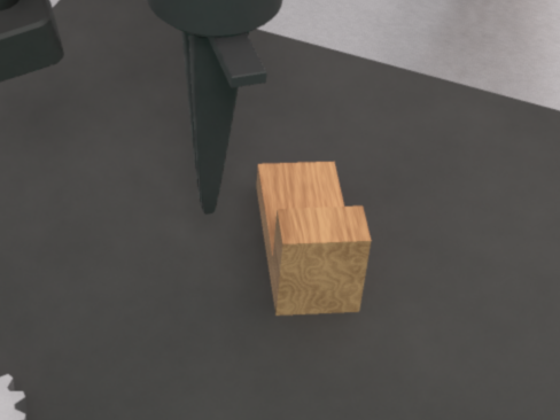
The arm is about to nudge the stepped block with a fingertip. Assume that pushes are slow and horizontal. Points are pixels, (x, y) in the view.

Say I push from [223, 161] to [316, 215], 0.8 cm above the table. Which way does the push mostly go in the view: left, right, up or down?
right

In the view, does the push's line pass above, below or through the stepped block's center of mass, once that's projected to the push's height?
Above it

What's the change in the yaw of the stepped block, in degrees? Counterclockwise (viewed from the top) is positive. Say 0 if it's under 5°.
-36
